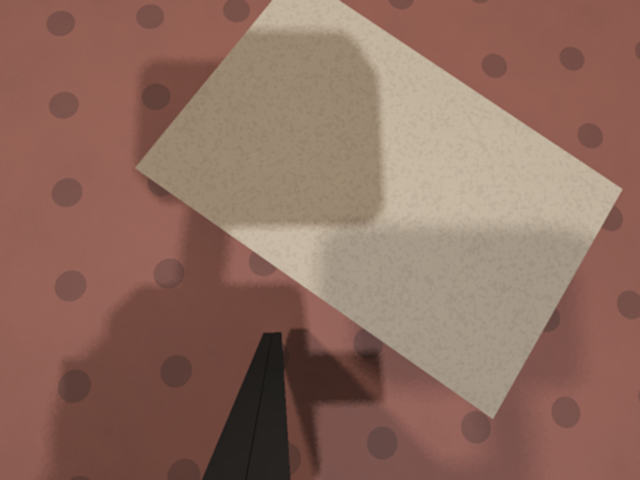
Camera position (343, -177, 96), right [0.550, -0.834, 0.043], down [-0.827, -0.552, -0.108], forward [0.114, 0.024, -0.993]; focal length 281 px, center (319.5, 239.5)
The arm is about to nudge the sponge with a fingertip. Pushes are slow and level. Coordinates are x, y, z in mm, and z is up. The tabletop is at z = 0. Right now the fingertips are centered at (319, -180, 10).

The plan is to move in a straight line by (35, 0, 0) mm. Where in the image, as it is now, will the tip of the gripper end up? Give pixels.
(338, 247)

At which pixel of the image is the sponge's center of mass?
(373, 194)

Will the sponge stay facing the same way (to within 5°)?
Yes.
